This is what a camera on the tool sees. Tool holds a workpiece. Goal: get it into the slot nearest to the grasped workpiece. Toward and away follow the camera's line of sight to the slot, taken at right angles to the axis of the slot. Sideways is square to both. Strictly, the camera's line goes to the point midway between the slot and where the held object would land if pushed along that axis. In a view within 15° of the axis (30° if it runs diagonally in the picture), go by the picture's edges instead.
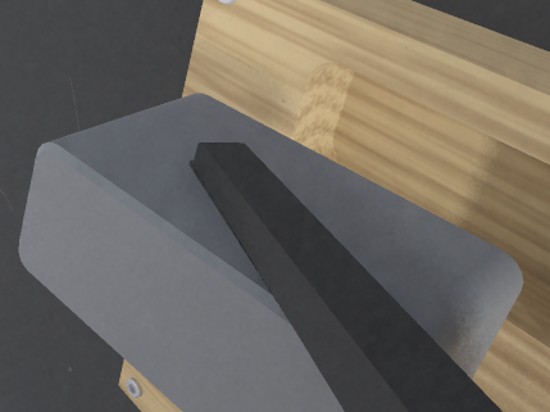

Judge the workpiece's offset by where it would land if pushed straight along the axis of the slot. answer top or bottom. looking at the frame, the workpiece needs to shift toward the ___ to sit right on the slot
bottom
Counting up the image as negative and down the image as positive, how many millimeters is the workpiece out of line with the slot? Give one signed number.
-2.8 mm
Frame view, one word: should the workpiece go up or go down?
down
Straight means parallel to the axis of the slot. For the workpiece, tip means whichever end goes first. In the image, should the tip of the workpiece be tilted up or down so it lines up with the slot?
down
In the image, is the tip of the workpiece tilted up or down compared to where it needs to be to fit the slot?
up
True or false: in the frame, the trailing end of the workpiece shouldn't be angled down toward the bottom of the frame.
True
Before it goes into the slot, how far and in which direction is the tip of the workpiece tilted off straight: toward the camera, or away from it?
8° away from the camera
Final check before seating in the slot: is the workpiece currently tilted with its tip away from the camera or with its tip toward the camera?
It is tilted with its tip 8° away from the camera.
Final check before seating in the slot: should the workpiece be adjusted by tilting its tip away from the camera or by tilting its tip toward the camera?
It should be adjusted by tilting its tip 8° toward the camera.
